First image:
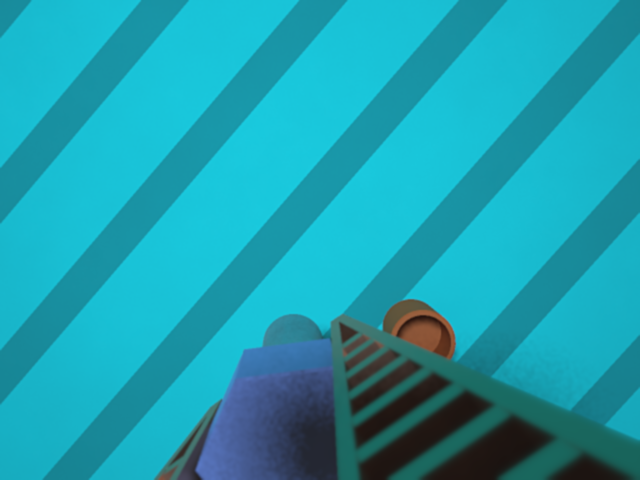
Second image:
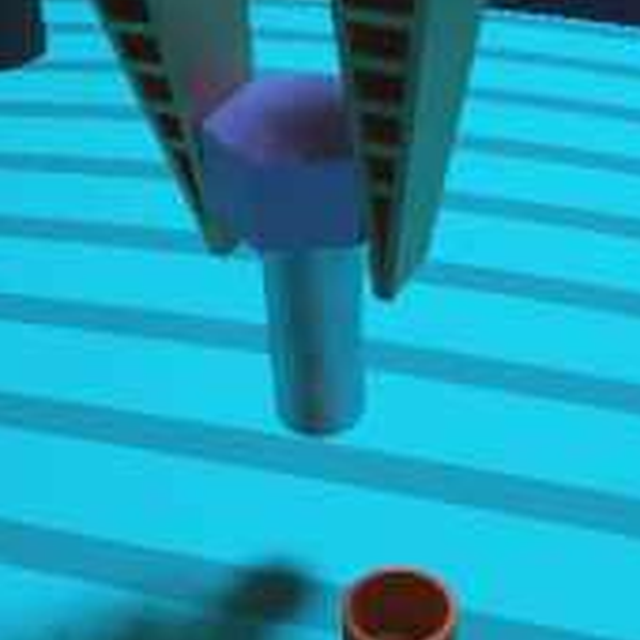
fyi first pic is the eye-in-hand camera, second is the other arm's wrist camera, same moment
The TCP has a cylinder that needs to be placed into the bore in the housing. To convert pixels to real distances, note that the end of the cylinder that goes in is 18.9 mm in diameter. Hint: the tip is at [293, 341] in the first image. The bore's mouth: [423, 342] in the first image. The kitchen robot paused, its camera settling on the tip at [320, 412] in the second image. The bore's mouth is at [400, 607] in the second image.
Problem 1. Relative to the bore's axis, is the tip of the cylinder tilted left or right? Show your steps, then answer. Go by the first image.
Tip at [293, 341]
50 mm back along its center line: [295, 406]
If it were straight, that would be at [277, 396]
The difference has a component of 17.4 px right
At about 4.58 px/mm, that's 17.4 / 4.58 = 3.8 mm
Its rear end leans asin(3.8 / 50) = 4° that way, so its tip points left
Final answer: Left

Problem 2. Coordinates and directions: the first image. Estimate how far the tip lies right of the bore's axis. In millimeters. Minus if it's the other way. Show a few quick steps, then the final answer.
Tip at [293, 341], bore at [423, 342]
Gap along the axis ≈ 15.3 mm
Pushed straight in, it lands at [296, 331]
Its miss has a component of 127.0 px left
Scale that way ≈ 2.88 px/mm
Offset = 127.0 / 2.88 = 44.1 mm
Final answer: -44.1

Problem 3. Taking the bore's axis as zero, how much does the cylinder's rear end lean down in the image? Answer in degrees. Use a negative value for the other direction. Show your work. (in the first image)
Tip at [293, 341]
50 mm back along its center line: [295, 406]
If it were straight, that would be at [277, 396]
The difference has a component of 10.0 px down in the image
At about 4.53 px/mm, that's 10.0 / 4.53 = 2.2 mm
Its rear end leans asin(2.2 / 50) = 3° that way, so its tip points up in the image
Final answer: 3

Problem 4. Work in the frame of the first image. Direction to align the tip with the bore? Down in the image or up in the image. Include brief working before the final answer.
Tip at [293, 341], bore at [423, 342]
Gap along the axis ≈ 15.3 mm
Pushed straight in, it lands at [296, 331]
Its miss has a component of 11.2 px up in the image
Scale that way ≈ 2.85 px/mm
Offset = 11.2 / 2.85 = 3.9 mm
Final answer: Down

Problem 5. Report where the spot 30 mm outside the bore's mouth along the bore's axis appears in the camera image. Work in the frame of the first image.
[443, 367]

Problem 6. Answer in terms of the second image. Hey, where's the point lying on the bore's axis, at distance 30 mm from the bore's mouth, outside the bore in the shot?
[403, 496]

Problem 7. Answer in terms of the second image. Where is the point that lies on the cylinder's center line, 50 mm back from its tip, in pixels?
[309, 219]

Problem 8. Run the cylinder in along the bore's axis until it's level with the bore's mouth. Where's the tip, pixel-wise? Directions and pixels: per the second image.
[322, 465]

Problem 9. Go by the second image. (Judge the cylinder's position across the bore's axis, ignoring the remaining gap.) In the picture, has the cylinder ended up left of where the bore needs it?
Yes

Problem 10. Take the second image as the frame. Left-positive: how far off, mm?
15.8 mm
